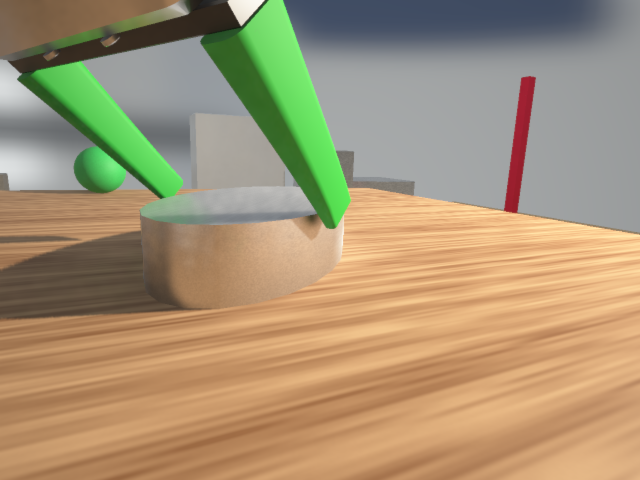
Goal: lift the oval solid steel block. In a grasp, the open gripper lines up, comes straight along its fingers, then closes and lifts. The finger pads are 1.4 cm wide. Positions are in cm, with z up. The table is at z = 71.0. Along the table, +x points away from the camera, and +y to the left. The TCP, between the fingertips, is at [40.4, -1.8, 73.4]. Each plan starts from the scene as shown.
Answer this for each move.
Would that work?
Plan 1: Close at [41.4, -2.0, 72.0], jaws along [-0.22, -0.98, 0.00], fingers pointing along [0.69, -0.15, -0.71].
Yes
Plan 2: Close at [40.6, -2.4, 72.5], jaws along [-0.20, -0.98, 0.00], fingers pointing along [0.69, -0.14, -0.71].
Yes
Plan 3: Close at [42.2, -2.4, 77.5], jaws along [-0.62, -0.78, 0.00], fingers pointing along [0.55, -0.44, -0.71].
No
